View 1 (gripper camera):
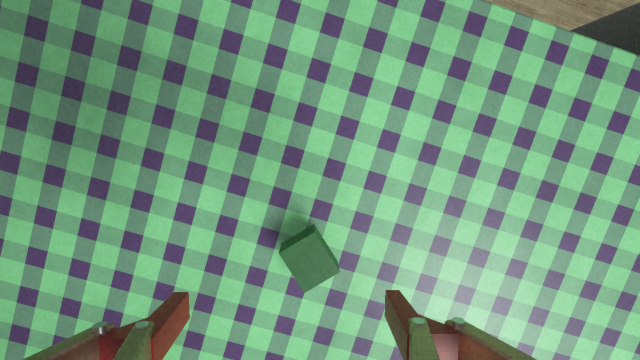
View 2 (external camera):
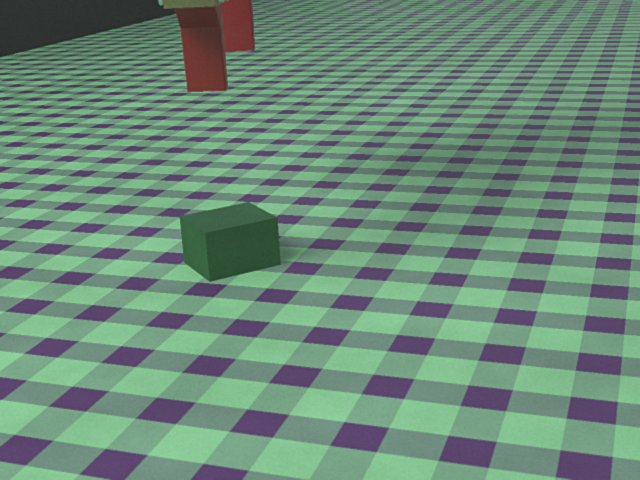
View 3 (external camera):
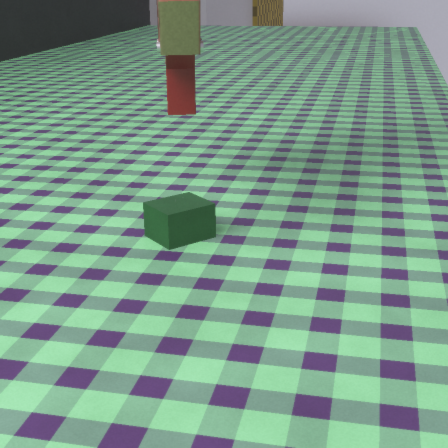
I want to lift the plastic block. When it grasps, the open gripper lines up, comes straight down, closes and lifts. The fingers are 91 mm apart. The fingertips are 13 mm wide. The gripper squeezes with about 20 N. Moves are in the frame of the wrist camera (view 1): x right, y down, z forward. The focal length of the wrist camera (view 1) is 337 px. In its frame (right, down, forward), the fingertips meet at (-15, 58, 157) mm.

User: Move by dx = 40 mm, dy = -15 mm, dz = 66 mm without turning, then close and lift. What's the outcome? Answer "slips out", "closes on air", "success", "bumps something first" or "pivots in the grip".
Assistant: bumps something first
